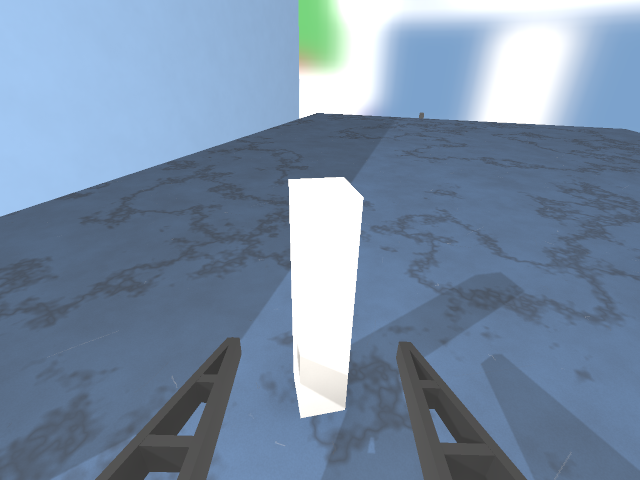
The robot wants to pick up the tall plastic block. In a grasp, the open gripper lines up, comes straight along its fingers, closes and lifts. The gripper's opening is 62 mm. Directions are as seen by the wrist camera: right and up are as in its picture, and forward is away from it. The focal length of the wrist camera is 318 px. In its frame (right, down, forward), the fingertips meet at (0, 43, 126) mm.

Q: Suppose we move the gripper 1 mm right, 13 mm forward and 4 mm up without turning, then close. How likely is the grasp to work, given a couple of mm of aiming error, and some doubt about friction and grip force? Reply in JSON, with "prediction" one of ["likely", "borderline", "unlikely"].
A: {"prediction": "borderline"}

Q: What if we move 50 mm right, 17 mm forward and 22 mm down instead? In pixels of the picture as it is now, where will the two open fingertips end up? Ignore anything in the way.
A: (361, 383) and (499, 387)

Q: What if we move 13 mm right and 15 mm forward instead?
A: (277, 334) and (417, 338)
